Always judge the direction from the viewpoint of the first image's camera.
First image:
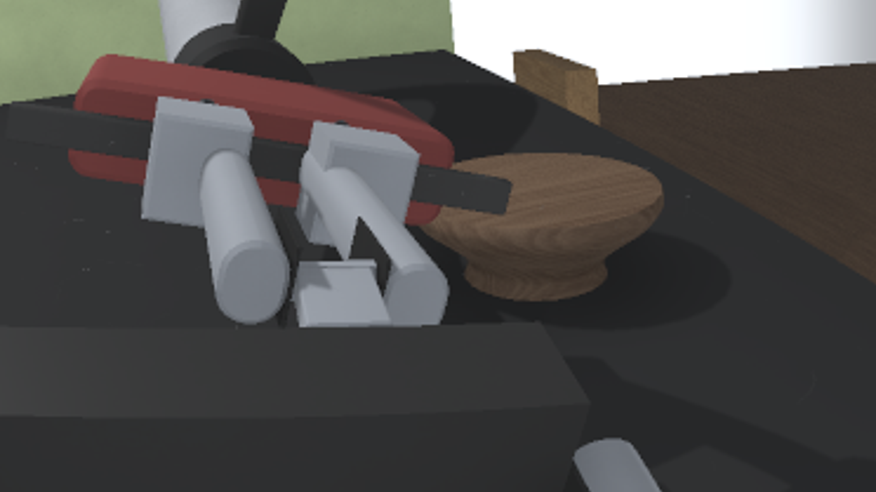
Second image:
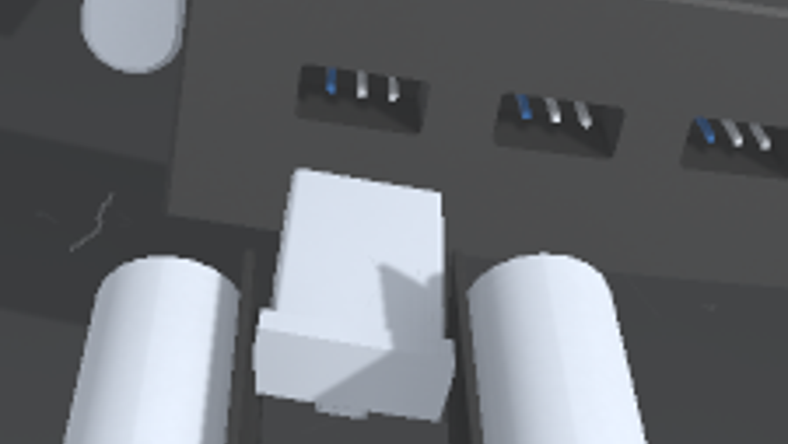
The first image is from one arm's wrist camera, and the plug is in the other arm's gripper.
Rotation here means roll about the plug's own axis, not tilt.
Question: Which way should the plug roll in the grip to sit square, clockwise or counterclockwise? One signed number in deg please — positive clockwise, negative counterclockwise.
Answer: 11
